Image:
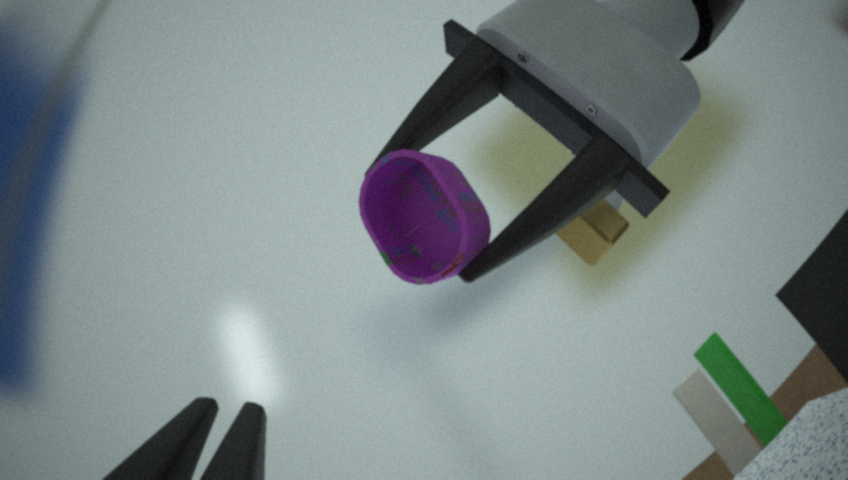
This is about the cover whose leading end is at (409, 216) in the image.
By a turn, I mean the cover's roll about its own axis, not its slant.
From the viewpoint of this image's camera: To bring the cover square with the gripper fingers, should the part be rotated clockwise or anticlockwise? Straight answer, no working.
anticlockwise

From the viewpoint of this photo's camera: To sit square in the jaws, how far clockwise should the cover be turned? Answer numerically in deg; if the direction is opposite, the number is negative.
-13
